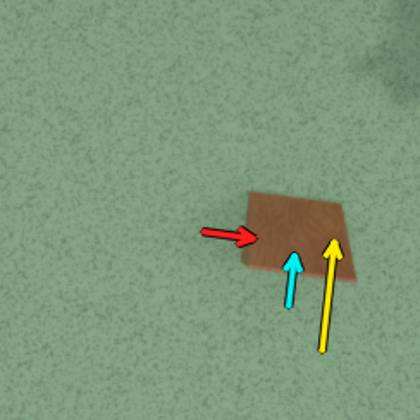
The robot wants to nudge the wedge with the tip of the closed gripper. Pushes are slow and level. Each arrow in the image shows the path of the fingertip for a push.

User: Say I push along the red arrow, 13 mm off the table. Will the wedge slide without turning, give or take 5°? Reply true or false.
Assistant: true

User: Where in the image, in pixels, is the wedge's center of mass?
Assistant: (294, 244)

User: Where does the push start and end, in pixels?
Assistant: From (203, 231) to (253, 238)
